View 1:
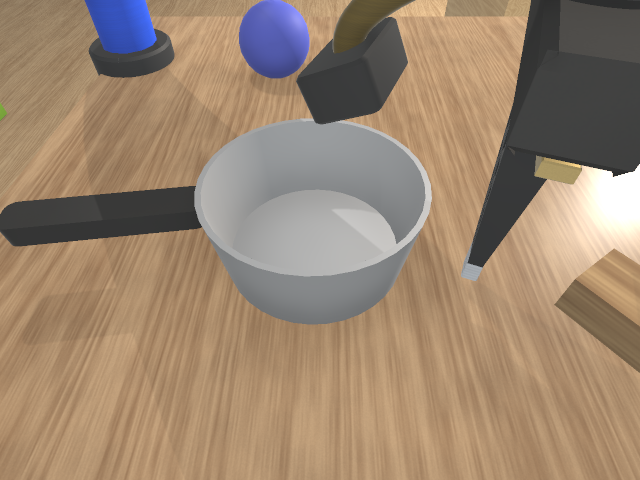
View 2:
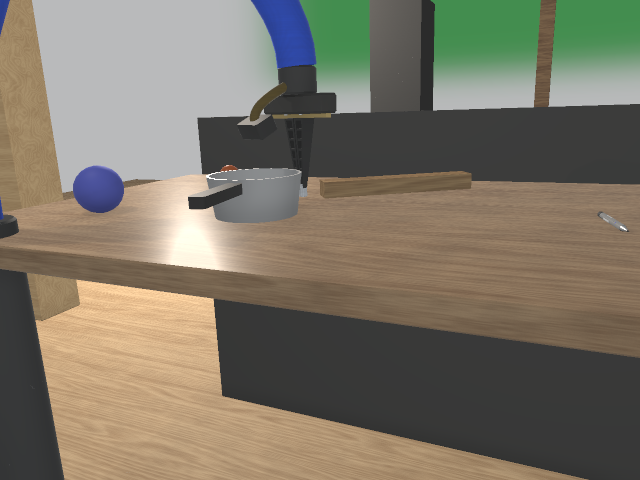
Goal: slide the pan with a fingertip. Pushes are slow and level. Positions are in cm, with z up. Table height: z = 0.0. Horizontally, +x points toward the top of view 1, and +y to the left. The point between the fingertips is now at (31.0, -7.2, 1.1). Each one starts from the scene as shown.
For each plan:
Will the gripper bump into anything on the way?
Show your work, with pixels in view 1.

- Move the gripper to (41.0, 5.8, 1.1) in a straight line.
Path of the gripper's tip: (469, 271) to (272, 169)
Height above the table: 1.1 cm to 1.1 cm
After 2.8 cm, a finger hits the pan at (431, 198).
Answer: Yes.

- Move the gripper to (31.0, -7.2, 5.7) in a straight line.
Path of the gripper's tip: (469, 271) to (493, 219)
Height above the table: 1.1 cm to 5.7 cm
Nothing is in the way.
Answer: No.

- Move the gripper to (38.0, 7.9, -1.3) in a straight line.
Path of the gripper's tip: (469, 271) to (246, 218)
Height above the table: 1.1 cm to -1.3 cm
After 2.8 cm, a finger hits the pan at (430, 170).
Answer: Yes.

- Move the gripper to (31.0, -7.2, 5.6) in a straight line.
Path of the gripper's tip: (469, 271) to (493, 220)
Height above the table: 1.1 cm to 5.6 cm
Nothing is in the way.
Answer: No.

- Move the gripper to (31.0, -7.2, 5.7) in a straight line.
Path of the gripper's tip: (469, 271) to (493, 219)
Height above the table: 1.1 cm to 5.7 cm
Nothing is in the way.
Answer: No.
